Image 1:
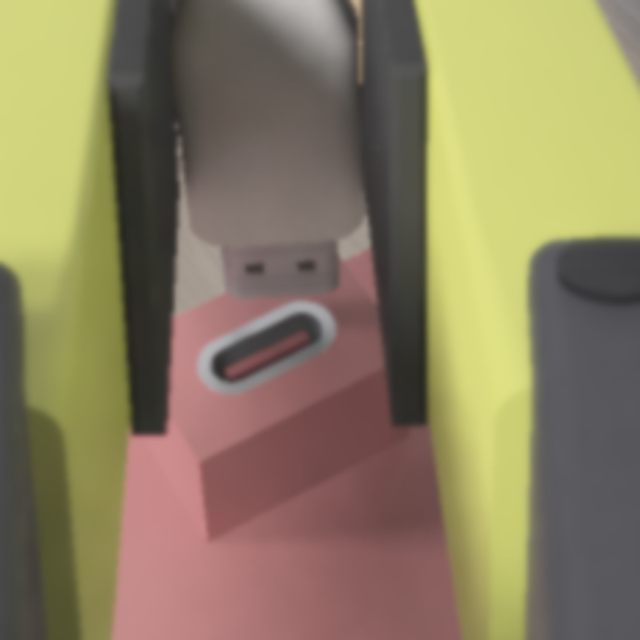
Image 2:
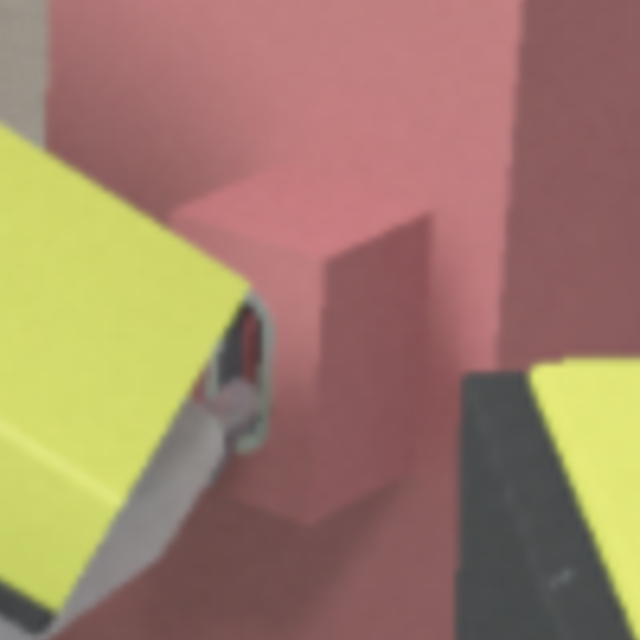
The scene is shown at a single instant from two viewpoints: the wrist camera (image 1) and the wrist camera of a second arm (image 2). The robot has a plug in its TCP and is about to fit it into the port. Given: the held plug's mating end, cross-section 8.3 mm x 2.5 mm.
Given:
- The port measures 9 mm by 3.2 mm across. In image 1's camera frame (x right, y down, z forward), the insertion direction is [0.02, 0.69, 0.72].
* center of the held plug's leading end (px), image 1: (282, 286)
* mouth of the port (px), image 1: (266, 347)
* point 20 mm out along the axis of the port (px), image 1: (256, 173)
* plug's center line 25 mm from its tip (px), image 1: (262, 20)
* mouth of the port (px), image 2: (239, 368)
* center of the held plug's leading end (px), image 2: (223, 431)
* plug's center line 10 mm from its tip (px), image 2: (135, 493)
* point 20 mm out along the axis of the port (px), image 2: (29, 469)
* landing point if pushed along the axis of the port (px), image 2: (260, 412)
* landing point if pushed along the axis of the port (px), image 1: (284, 316)
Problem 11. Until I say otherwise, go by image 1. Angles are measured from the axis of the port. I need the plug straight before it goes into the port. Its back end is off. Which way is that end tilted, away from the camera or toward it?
Away from the camera.
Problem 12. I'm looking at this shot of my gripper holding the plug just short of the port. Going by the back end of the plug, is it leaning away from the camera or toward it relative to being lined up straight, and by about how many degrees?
Away from the camera, 7°
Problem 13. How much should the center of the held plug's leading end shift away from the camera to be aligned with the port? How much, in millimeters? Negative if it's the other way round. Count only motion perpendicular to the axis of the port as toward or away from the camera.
-2.6
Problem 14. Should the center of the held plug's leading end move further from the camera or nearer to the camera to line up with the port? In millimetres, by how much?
nearer, 2.6 mm
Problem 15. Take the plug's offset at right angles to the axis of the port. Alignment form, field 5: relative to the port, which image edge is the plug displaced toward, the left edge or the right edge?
Right edge
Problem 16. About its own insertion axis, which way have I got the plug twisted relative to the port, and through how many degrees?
Clockwise, through 28 degrees.
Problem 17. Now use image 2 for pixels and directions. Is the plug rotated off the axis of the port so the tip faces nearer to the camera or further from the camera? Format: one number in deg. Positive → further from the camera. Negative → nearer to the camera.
4
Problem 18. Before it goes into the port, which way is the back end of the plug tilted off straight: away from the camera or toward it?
The back end is tilted 4° toward the camera.
